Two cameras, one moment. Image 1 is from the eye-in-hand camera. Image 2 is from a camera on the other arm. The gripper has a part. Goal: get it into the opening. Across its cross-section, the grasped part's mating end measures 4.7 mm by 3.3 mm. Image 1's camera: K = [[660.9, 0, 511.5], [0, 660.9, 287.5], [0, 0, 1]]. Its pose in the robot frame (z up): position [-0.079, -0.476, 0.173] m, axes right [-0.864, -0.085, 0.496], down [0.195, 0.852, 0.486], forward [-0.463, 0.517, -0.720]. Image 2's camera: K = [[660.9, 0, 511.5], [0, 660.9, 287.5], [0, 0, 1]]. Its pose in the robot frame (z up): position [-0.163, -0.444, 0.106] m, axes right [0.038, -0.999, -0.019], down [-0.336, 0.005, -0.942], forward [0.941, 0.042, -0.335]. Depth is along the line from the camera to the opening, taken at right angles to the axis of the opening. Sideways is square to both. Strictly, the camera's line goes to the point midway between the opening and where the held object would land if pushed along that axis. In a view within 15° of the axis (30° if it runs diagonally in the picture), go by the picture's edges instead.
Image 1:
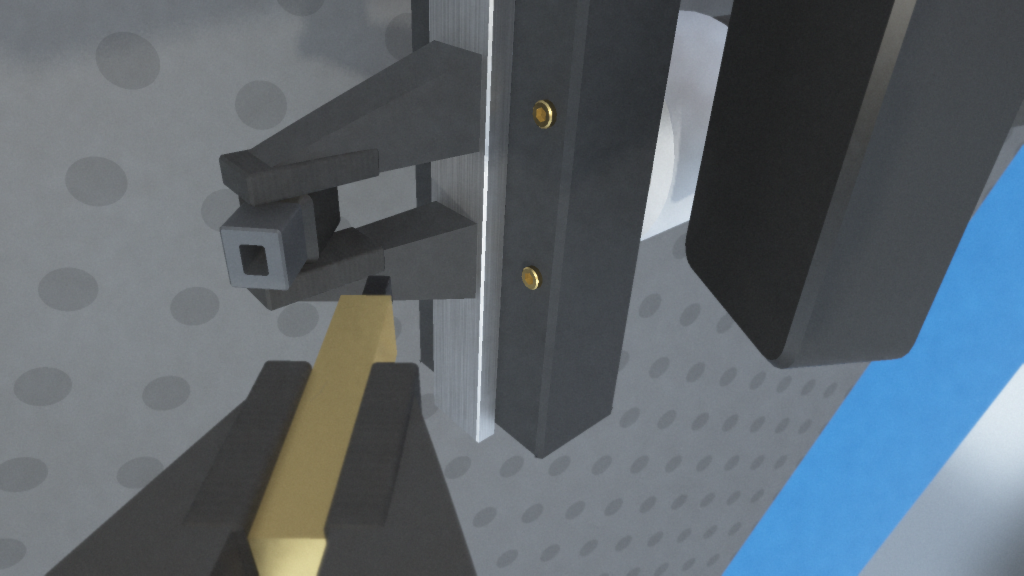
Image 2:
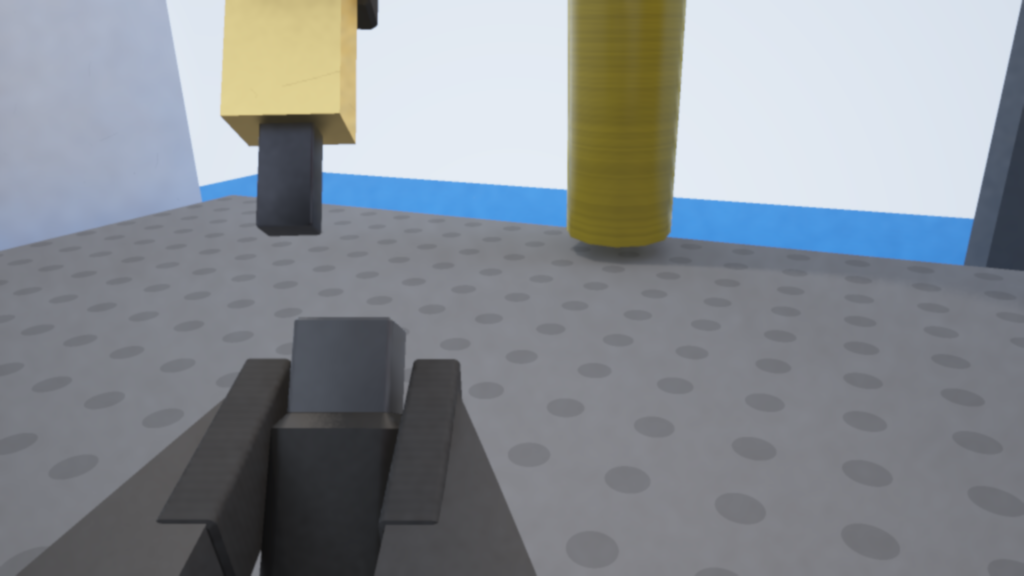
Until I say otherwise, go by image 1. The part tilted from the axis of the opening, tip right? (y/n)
no
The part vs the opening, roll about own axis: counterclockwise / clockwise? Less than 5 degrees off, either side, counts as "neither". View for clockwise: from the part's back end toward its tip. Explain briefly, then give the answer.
Across its tip, its midline runs from (369, 288) to (391, 288)
Matched to the opening, that would run from (369, 287) to (392, 288)
So it's rolled about 2° counterclockwise
=> neither
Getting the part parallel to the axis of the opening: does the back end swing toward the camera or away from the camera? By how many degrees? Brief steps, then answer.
If it were straight, the part would be seen about 34° from end-on
It's seen about 35° from end-on
Its back end leans 35 - 34 = 1° away from the camera, so its tip points toward the camera
=> toward, 1 degree
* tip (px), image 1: (380, 288)
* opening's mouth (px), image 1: (254, 260)
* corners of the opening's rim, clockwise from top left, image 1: (238, 244), (264, 245), (269, 276), (244, 274)
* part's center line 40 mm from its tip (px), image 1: (314, 511)
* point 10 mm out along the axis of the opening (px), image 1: (228, 294)
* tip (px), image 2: (289, 231)
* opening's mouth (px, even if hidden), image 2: (353, 323)
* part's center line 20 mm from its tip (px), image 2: (294, 18)
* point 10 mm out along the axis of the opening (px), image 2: (358, 239)
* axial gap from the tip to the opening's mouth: 4.7 mm
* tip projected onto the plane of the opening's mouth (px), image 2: (285, 284)
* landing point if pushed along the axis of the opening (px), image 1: (386, 272)
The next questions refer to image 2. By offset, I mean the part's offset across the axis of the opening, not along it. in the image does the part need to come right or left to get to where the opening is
right
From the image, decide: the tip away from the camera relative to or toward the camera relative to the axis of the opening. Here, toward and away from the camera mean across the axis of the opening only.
toward
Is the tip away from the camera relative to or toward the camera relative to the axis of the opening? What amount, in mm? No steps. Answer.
toward, 19.6 mm
